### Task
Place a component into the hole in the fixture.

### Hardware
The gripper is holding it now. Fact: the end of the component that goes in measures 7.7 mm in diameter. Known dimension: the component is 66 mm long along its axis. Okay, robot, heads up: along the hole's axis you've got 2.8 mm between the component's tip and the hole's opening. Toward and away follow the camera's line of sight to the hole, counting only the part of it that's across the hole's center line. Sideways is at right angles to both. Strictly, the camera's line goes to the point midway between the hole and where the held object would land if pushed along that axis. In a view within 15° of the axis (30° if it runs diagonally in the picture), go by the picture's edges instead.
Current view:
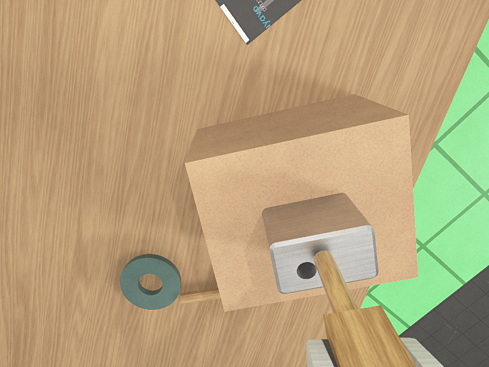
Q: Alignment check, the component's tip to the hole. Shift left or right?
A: left
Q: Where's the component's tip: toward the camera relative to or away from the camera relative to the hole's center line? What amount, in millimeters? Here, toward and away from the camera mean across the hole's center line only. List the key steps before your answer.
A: Tip at (323, 259), hole at (306, 270)
Gap along the axis ≈ 2.8 mm
Pushed straight in, it lands at (321, 255)
Its miss has a component of 9.1 px toward the camera
Scale that way ≈ 2.14 px/mm
Offset = 9.1 / 2.14 = 4.3 mm
Final answer: toward, 4.3 mm
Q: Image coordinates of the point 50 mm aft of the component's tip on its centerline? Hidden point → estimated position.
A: (362, 350)
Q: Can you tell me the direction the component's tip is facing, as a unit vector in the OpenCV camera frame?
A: [0.03, -0.36, 0.93]
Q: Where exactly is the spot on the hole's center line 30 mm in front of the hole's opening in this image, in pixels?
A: (323, 318)
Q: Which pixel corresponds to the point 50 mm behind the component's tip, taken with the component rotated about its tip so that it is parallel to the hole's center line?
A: (364, 350)
